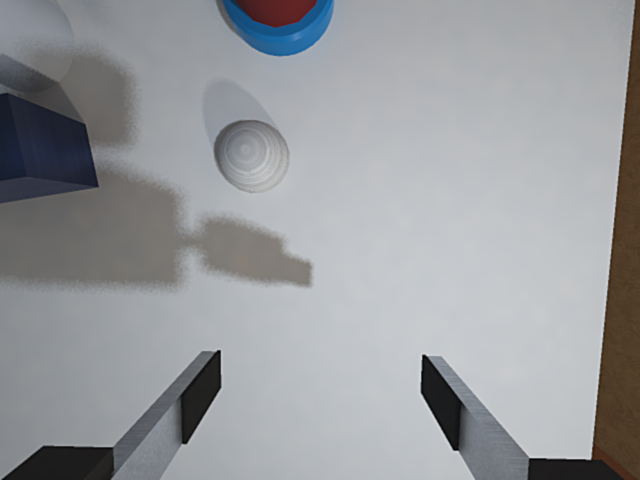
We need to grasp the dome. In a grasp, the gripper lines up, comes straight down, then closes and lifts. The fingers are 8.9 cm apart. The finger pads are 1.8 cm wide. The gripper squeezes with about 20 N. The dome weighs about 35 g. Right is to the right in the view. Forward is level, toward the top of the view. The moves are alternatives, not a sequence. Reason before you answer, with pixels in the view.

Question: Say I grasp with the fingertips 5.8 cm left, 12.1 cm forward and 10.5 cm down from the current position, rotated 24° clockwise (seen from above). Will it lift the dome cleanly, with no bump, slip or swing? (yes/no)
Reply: Open fingertips: (198, 129) and (300, 176)
Their height above the table: 1.9 cm
Way in: clear.
The fingers overlap it by 1.1 cm from their tips.
They meet a corner or a slope.
That's too steep for friction to hold.
Answer: no

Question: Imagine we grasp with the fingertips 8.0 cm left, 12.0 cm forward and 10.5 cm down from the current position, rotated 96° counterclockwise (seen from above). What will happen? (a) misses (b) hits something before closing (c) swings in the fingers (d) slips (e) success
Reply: Open fingertips: (216, 97) and (228, 209)
Their height above the table: 1.8 cm
Way in: clear.
The fingers overlap it by 0.9 cm from their tips.
They meet a corner or a slope.
That's too steep for friction to hold.
Answer: d
